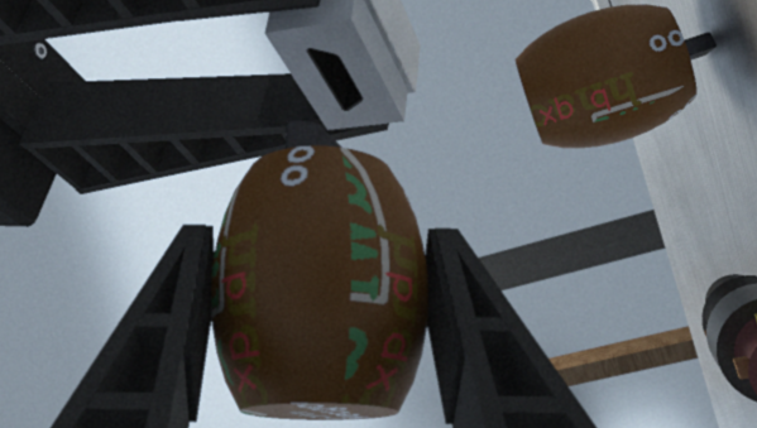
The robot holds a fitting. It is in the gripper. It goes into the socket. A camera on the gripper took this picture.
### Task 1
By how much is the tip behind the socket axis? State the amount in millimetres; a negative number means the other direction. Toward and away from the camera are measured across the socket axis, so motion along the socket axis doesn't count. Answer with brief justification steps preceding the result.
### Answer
Tip at (320, 138), socket at (338, 79)
Gap along the axis ≈ 18.0 mm
Pushed straight in, it lands at (332, 69)
Its miss has a component of 9.3 px toward the viewer
Scale that way ≈ 2.8 px/mm
Offset = 9.3 / 2.8 = 3.3 mm
Final answer: -3.3

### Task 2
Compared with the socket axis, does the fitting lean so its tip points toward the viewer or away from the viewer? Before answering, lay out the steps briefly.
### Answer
If it were straight, the fitting would be seen about 57° from end-on
It's seen about 65° from end-on
Its tail end leans 65 - 57 = 8° away from the viewer, so its tip points toward the viewer
Final answer: toward

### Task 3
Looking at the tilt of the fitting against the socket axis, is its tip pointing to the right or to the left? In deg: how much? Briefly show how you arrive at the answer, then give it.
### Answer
Tip at (320, 138)
50 mm back along its center line: (319, 389)
If it were straight, that would be at (279, 378)
The difference has a component of 41.5 px to the right
At about 5.64 px/mm, that's 41.5 / 5.64 = 7.4 mm
Its tail end leans asin(7.4 / 50) = 9° that way, so its tip points to the left
Final answer: left, 9 degrees
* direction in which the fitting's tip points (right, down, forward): [0.01, -0.93, 0.38]
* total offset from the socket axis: 3.7 mm
